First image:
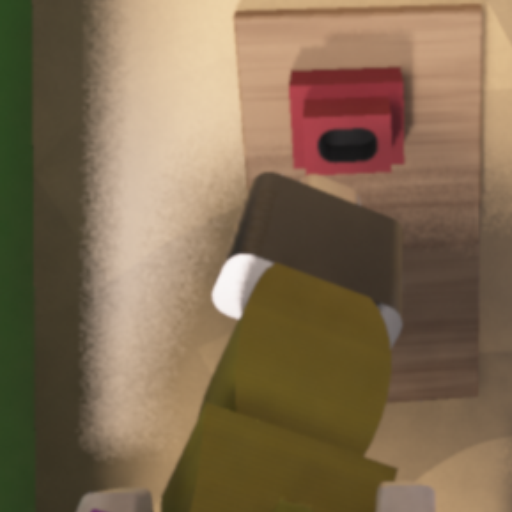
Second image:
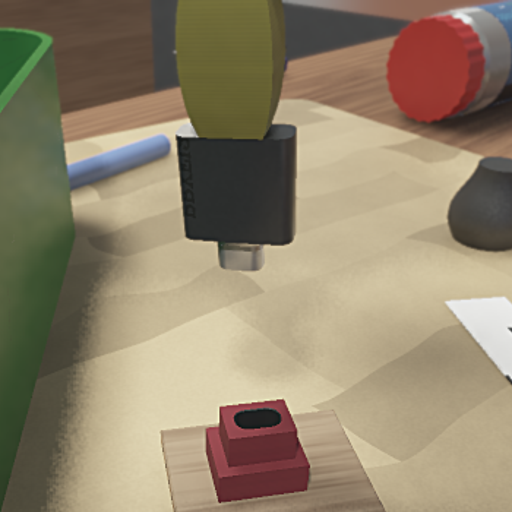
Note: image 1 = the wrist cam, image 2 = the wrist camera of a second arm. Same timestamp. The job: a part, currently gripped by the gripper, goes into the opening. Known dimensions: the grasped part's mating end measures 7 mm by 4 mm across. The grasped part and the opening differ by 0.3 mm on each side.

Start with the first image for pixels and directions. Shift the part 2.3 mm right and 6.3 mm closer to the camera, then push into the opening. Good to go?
No. That move goes the wrong way. Swing the part's tail end 3.8° right, pivoting on its tip. Turn it 25.1° counterclockwise, as seen from its tail end. Shift the part 2.3 mm right and 6.3 mm farther from the camera. Then slide it straight in.
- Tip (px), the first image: [327, 196]
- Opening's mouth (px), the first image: [347, 145]
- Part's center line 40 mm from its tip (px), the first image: [279, 480]
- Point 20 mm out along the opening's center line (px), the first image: [348, 222]
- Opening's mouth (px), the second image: [257, 418]
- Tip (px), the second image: [241, 264]
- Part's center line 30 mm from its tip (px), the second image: [232, 54]
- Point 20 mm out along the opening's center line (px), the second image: [263, 315]
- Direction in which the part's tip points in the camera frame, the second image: [0.05, 0.81, 0.58]
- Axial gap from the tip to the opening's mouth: 25.5 mm
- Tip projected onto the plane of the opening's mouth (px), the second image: [237, 396]
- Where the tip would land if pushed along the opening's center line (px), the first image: [330, 101]

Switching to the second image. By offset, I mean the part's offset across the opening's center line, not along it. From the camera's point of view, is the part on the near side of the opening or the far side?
The far side.
